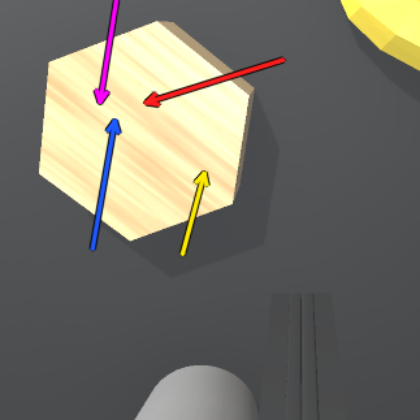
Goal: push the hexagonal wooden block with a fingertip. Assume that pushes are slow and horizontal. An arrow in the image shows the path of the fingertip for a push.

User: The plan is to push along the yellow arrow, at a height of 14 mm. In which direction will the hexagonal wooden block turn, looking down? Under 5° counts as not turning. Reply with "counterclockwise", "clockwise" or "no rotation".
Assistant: counterclockwise
